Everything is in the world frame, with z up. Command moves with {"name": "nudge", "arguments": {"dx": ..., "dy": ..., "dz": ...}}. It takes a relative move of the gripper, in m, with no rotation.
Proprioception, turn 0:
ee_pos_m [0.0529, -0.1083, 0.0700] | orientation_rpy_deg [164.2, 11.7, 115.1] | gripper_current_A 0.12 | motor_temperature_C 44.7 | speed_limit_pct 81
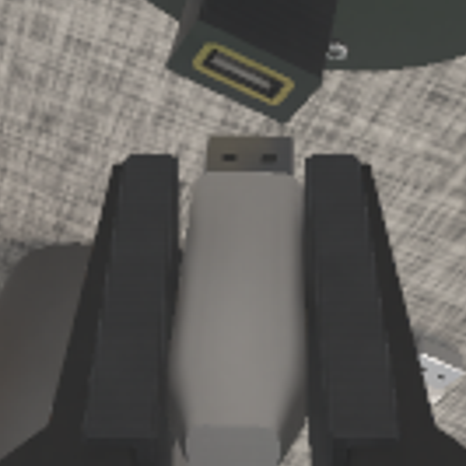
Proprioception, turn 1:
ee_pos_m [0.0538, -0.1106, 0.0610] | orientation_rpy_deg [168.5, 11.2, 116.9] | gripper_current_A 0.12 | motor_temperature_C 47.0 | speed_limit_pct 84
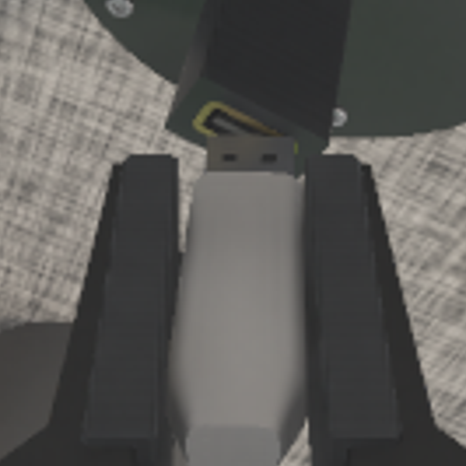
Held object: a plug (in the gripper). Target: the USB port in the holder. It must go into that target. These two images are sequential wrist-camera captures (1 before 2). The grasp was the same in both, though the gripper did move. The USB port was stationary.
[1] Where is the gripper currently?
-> [0.0538, -0.1106, 0.0610]

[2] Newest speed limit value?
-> 84%

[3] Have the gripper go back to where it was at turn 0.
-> {"name": "nudge", "arguments": {"dx": -0.0009, "dy": 0.0023, "dz": 0.0090}}
